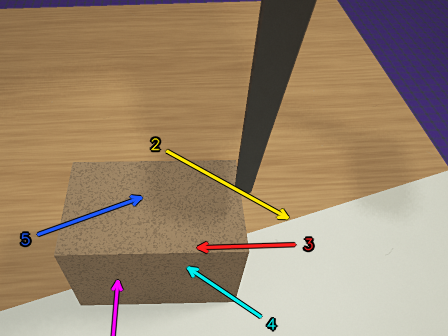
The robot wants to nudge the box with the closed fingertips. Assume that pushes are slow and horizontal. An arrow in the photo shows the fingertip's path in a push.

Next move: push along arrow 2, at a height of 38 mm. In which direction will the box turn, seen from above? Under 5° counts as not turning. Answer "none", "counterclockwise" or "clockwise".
clockwise
